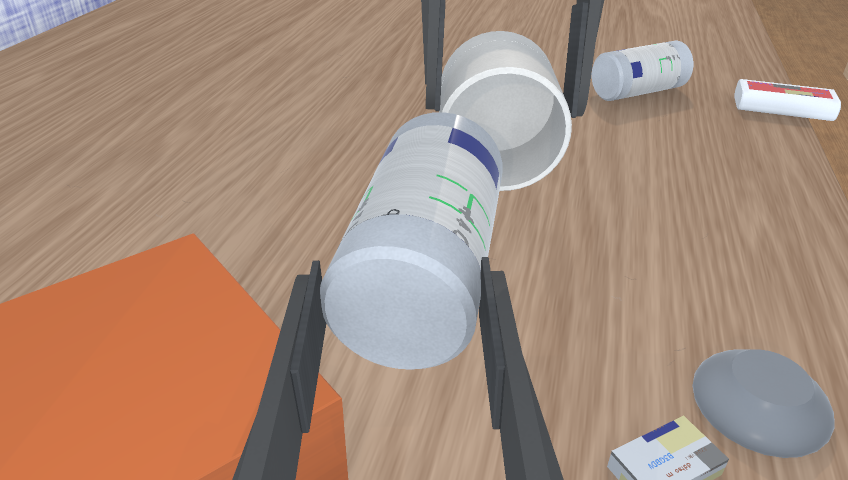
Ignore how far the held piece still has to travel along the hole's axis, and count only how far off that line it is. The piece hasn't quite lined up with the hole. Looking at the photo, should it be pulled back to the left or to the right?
It should be pulled back to the right.

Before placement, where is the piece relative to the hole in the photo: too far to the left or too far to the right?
It's too far to the left.

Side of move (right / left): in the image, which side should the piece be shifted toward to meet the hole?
Right

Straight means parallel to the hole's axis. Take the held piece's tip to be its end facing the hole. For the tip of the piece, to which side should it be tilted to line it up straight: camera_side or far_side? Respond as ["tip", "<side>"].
["tip", "far_side"]

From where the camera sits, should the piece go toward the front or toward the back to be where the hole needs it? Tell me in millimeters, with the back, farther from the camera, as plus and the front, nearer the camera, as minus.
-5.7 mm

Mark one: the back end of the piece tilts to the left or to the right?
left

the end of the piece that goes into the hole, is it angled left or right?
right
